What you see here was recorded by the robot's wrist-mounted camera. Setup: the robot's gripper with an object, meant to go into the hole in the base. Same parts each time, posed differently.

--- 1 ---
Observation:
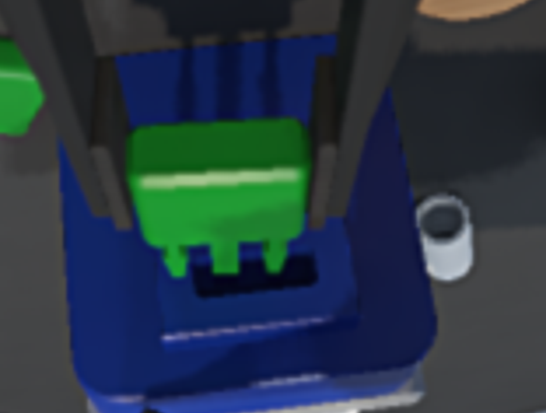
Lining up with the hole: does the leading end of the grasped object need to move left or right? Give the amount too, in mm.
Right, 5.0 mm
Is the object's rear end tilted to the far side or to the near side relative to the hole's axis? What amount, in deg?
Near side, 1.1°
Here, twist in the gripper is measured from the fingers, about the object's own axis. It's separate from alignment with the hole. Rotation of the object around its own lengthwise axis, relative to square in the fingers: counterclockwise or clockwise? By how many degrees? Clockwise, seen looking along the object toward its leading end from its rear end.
Counterclockwise, 3.3°
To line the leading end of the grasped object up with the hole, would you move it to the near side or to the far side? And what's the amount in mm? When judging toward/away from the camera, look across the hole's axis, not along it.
Near side, 1.3 mm
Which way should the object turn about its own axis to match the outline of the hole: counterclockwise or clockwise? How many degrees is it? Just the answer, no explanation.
Counterclockwise, 4.1°
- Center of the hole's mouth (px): (254, 271)

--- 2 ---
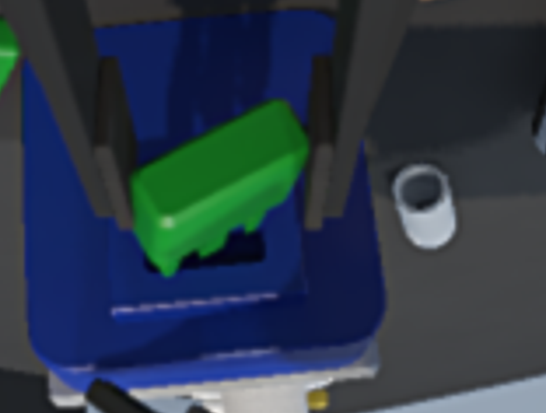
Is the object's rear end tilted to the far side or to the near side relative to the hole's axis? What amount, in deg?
Near side, 5.7°
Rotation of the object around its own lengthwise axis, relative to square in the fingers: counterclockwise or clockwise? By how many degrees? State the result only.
Counterclockwise, 30.7°
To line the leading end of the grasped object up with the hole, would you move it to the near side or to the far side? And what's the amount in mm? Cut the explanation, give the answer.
Near side, 0.1 mm
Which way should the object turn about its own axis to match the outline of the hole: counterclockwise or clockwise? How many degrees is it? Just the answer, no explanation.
Clockwise, 25.0°
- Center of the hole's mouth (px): (203, 247)

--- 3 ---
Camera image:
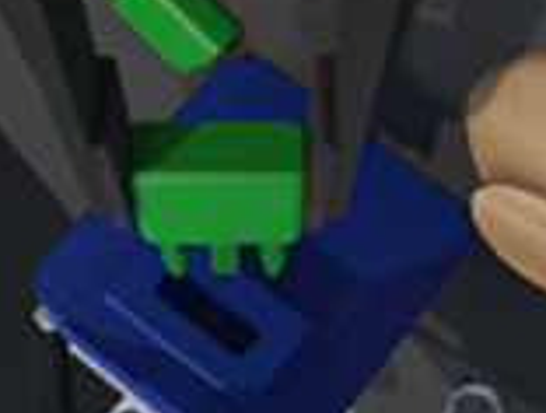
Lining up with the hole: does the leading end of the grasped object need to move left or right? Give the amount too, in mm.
Left, 2.8 mm
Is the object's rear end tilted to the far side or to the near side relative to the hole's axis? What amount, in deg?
Far side, 2.1°
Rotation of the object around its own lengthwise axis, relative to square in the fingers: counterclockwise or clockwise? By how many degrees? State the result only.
0.0°
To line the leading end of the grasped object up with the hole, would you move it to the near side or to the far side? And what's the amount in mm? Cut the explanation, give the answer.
Near side, 4.4 mm
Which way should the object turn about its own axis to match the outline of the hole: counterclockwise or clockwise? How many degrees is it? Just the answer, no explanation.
Clockwise, 38.0°
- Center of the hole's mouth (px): (208, 310)

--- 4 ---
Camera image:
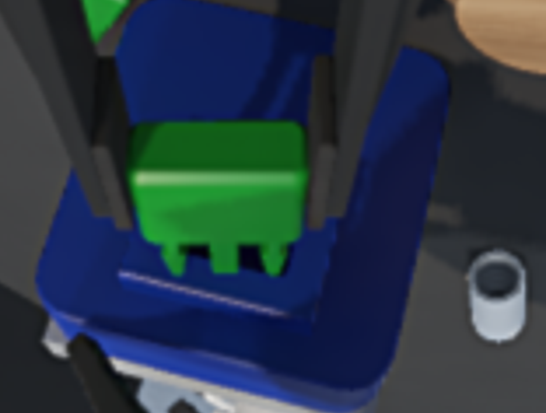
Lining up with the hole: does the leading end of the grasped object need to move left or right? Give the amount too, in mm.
Right, 0.9 mm
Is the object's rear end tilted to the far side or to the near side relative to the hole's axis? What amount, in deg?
0.0°
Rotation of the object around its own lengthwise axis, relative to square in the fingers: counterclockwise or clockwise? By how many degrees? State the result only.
0.0°
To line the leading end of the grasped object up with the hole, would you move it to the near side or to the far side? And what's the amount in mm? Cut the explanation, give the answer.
Far side, 2.4 mm
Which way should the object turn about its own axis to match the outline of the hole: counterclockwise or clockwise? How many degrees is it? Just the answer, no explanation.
Clockwise, 14.8°
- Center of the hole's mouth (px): (230, 242)

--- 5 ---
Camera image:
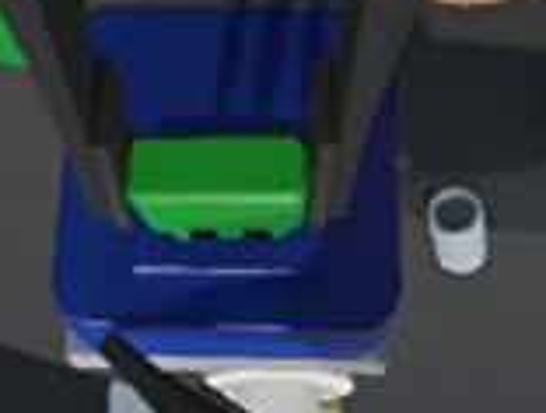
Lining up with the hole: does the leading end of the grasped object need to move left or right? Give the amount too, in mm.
Left, 0.2 mm
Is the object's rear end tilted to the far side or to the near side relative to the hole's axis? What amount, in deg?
Near side, 12.5°
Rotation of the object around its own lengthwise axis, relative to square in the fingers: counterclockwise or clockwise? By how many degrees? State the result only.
Counterclockwise, 0.2°
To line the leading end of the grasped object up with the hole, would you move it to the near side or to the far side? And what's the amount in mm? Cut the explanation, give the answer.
Far side, 4.1 mm
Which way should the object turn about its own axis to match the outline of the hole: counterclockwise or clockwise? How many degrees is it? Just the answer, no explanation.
Clockwise, 1.3°
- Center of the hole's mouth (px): (230, 218)

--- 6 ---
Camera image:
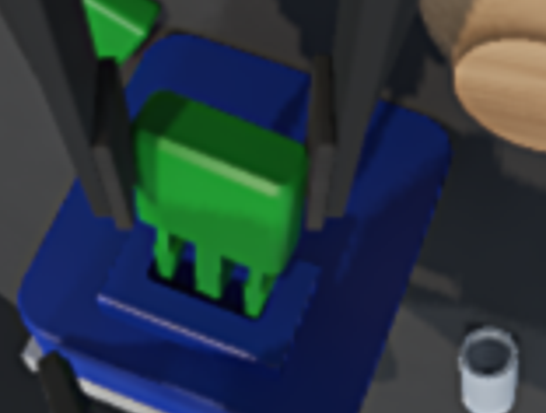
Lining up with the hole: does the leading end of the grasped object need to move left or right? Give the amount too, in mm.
Left, 1.1 mm
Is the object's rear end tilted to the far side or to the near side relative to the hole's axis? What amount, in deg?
Far side, 5.2°
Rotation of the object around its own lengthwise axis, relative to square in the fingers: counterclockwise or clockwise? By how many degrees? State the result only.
Clockwise, 25.1°
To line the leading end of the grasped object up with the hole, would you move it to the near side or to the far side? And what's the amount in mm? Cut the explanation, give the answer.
Far side, 1.6 mm
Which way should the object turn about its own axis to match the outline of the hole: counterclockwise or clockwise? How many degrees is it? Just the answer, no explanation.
Counterclockwise, 3.2°
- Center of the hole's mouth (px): (209, 281)

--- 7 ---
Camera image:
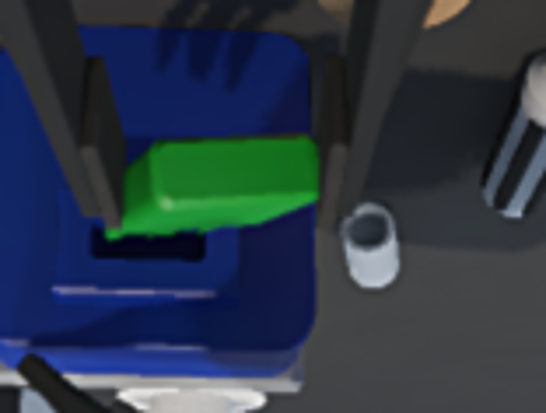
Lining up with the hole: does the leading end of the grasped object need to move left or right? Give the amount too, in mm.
Left, 1.5 mm
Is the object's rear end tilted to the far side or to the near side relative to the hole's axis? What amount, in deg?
Near side, 13.9°
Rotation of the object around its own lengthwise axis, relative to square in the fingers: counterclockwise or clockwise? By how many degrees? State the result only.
Counterclockwise, 7.0°
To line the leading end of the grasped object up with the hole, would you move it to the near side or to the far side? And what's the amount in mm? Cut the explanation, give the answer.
Far side, 1.2 mm
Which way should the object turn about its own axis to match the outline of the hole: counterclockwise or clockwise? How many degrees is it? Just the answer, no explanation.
Clockwise, 10.1°
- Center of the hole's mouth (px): (148, 240)

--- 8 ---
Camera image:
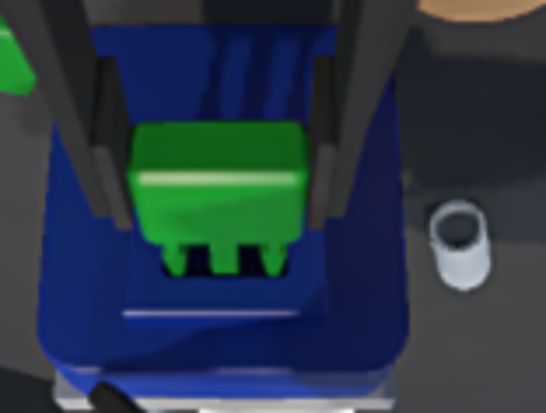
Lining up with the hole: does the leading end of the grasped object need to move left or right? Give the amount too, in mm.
0.0 mm
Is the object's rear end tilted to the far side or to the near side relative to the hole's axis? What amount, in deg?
0.0°
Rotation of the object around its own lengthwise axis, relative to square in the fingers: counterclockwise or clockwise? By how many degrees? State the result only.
0.0°
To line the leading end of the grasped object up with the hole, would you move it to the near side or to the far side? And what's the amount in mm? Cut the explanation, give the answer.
0.0 mm
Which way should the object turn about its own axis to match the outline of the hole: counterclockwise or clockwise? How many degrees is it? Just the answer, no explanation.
0.0°
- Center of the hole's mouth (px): (225, 256)
